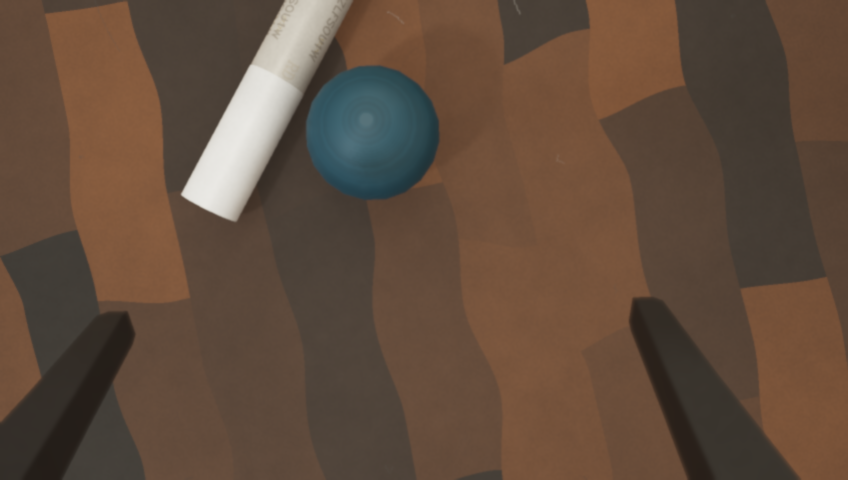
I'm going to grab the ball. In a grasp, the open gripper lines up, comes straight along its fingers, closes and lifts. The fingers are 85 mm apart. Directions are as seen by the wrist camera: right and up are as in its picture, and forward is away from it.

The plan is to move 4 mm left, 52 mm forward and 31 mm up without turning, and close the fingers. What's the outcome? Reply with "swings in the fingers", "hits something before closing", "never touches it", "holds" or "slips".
slips

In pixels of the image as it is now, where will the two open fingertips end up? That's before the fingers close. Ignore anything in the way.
(206, 172) and (548, 161)

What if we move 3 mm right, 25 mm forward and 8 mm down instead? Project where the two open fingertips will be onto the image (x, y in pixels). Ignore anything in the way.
(198, 346) and (608, 335)

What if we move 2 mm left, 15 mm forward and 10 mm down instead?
(153, 365) and (596, 354)

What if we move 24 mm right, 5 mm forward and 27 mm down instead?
(279, 470) and (759, 460)

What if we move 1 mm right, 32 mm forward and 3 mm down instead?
(200, 316) and (592, 306)

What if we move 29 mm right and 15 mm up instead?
(303, 237) and (804, 222)
